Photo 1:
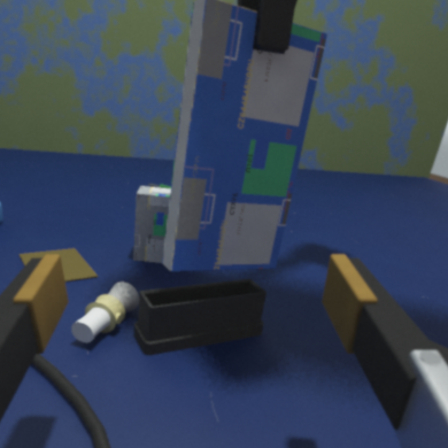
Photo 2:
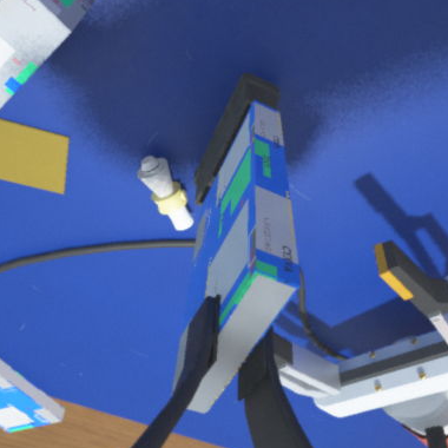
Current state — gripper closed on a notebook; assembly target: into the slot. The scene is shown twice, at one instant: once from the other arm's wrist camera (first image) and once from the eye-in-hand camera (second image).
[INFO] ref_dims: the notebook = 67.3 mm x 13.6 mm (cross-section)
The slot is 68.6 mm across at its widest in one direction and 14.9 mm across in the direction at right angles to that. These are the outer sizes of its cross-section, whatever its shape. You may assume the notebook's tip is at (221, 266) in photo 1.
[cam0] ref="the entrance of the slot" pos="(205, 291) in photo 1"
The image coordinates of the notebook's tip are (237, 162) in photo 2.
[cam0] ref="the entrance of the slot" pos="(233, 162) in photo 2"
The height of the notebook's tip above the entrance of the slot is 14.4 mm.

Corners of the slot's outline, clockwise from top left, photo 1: (144, 292), (249, 280), (262, 291), (153, 305)
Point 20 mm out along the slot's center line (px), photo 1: (209, 259)
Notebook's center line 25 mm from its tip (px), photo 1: (228, 223)
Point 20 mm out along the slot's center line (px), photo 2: (233, 183)
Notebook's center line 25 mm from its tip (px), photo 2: (236, 187)
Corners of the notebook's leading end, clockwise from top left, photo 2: (255, 100), (278, 111), (223, 215), (202, 206)
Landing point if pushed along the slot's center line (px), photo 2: (237, 147)
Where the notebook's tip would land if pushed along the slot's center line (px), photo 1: (217, 288)
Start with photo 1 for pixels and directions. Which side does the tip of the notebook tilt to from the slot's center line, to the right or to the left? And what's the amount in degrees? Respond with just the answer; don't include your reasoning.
1 degree left
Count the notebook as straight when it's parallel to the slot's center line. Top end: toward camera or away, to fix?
toward
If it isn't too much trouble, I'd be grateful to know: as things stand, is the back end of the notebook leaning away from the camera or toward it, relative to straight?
Away
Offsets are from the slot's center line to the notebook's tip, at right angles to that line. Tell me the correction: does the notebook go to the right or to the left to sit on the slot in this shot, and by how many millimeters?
To the left, 6.9 millimeters
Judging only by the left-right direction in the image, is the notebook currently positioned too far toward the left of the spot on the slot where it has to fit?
No
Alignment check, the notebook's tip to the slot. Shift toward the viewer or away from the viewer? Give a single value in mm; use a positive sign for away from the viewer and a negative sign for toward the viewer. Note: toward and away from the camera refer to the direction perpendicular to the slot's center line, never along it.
-6.4
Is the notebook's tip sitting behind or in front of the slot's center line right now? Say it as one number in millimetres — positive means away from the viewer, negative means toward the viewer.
6.4
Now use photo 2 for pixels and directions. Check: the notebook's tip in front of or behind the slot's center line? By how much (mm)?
9.1 mm in front
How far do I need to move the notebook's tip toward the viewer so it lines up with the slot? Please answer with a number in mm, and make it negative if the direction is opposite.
-9.1
